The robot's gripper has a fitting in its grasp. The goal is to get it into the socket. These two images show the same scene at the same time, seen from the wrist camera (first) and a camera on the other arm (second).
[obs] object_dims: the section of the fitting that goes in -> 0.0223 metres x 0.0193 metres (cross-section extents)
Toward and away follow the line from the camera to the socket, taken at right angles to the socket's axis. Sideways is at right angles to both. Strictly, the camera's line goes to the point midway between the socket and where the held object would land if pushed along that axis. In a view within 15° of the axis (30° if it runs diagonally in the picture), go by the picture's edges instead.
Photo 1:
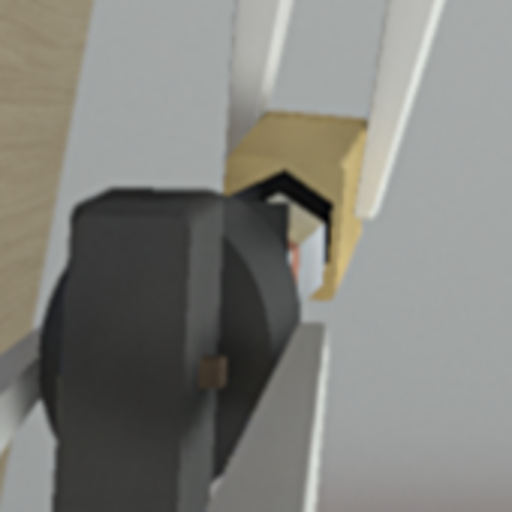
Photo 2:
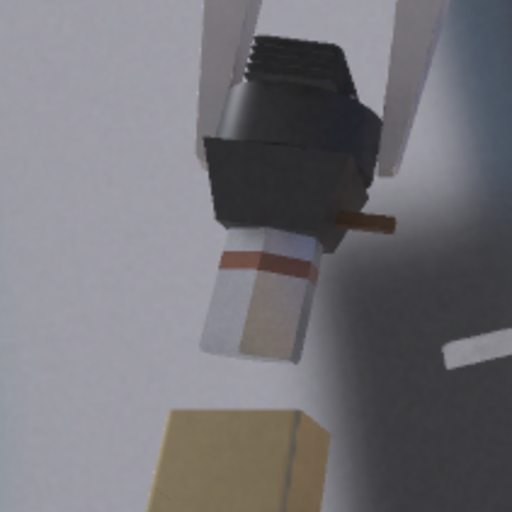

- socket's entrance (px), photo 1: (279, 228)
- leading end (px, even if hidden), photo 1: (278, 250)
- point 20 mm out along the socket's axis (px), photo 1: (253, 271)
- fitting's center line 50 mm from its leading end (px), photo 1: (171, 339)
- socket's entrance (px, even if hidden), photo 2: (254, 423)
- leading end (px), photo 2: (250, 357)
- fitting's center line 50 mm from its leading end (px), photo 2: (300, 138)
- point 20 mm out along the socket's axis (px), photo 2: (271, 326)
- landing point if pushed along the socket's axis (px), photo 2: (238, 421)
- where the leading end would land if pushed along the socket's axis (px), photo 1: (294, 223)

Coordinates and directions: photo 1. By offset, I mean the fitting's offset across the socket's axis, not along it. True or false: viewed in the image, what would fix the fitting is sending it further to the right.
False

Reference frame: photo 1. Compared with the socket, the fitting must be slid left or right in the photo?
Left

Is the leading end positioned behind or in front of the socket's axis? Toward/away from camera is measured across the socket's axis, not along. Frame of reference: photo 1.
in front

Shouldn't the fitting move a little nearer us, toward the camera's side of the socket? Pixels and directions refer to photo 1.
No

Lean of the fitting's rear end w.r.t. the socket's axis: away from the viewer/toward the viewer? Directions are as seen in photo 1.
toward

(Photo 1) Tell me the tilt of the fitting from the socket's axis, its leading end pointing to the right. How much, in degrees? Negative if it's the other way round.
8.9

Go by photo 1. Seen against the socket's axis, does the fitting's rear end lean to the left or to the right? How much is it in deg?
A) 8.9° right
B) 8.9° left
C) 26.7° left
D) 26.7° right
B

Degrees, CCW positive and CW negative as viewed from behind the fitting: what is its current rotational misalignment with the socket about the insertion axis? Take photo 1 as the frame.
5.5°

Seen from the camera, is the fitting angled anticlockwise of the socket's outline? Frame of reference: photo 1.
Yes
